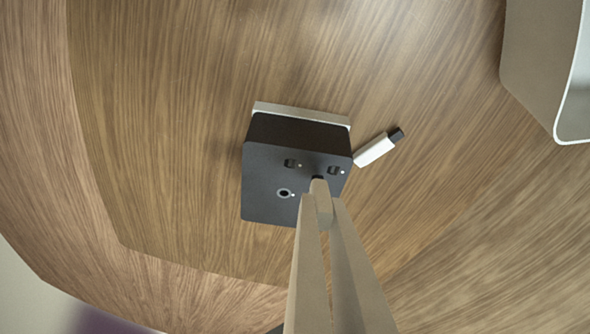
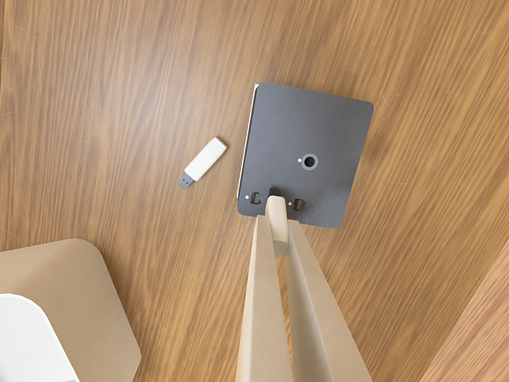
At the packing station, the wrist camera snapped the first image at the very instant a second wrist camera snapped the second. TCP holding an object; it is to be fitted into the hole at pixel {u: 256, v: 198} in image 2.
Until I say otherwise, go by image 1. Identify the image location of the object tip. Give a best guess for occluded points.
(316, 179)
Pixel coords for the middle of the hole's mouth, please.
(333, 170)
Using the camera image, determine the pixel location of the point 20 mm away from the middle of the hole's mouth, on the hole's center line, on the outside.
(334, 192)
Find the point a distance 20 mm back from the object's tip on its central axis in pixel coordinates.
(318, 194)
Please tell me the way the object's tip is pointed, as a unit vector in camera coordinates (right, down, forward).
[-0.02, -0.42, 0.91]
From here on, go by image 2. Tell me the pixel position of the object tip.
(274, 193)
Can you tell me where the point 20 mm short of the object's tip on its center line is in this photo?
(275, 213)
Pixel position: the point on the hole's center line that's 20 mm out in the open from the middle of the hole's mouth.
(258, 209)
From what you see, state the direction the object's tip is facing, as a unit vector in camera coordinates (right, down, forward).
[0.02, -0.58, 0.82]
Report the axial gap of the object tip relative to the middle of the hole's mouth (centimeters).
0.4
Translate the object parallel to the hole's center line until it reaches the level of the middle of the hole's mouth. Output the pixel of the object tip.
(273, 191)
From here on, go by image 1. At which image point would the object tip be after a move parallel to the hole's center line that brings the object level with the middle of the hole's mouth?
(316, 175)
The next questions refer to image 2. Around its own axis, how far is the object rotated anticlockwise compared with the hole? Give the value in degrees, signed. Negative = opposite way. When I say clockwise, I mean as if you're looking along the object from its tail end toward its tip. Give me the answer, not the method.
-0.3
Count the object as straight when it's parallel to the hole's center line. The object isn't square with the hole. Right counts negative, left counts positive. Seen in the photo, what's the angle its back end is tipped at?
7.5°
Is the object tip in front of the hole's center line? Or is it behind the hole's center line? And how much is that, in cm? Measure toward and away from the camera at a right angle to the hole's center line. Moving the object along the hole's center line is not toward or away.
0.2 cm in front
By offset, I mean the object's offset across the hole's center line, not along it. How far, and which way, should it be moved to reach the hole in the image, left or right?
12 mm left
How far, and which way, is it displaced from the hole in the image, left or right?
12 mm right
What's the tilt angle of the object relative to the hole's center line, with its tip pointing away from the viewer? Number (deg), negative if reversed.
-17.0
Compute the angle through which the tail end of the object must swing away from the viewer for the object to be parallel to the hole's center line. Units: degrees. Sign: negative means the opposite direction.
-17.0
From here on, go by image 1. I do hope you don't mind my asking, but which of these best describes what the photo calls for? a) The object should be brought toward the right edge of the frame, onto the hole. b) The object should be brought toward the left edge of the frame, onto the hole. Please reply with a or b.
a
